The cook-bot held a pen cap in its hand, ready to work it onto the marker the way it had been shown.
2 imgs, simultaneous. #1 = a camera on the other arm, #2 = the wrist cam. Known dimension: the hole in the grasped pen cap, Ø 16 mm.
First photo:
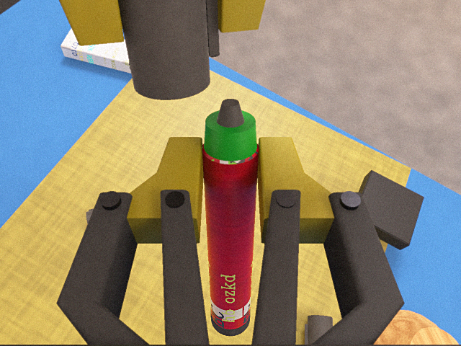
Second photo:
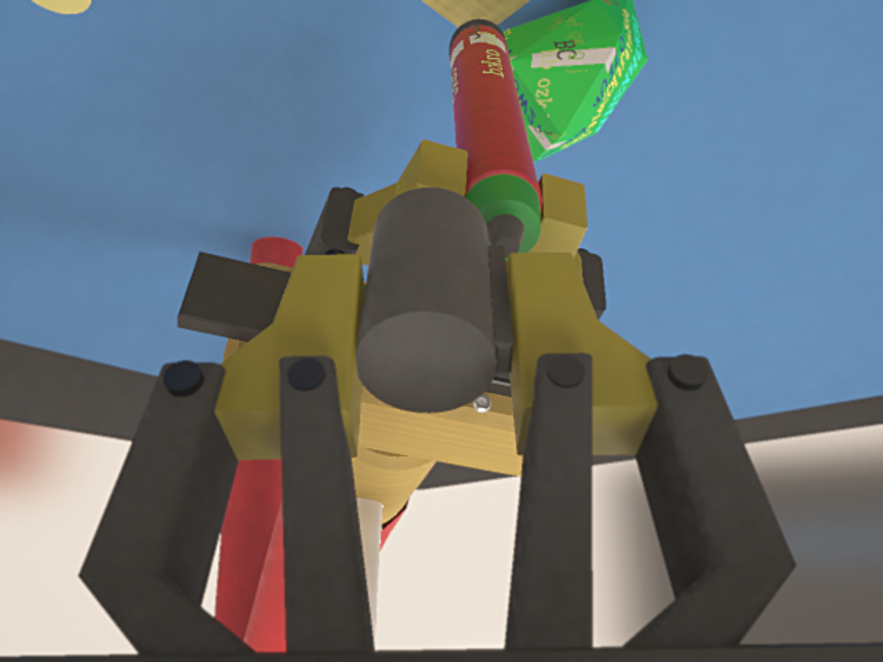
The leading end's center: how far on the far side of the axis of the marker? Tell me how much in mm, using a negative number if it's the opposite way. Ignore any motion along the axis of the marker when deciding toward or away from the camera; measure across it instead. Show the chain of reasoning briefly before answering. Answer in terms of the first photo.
The first photo: leading end at (172, 83), marker at (230, 102)
The second photo: leading end at (430, 236), marker at (506, 247)
Let g be the gap along the axis, d the offset away from the first photo's camera, and s the offset to the right in the first photo
s ≈ -14.5 mm
In the first photo it looks 4.6 mm out along the axis: 0.9 g + 0.44 d + 0.04 s = 4.6
In the second photo it looks -3.8 mm out along the axis: 0.58 g - 0.75 d + 0.32 s = -3.8
Solving: g = 4.6 mm, d = 2.4 mm
So: 2.4

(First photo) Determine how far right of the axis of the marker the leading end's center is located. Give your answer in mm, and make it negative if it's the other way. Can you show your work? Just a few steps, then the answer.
Leading end at (172, 83), marker at (230, 102)
Gap along the axis ≈ 4.6 mm
Pushed straight on, it lands at (174, 100)
Its miss has a component of 56.1 px left
Scale that way ≈ 3.88 px/mm
Offset = 56.1 / 3.88 = 14.5 mm
So: -14.5
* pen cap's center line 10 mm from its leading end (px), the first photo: (167, 43)
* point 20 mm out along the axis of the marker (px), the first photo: (230, 20)
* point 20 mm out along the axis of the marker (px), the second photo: (517, 320)
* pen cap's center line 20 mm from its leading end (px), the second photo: (427, 312)
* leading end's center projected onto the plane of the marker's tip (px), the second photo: (430, 221)
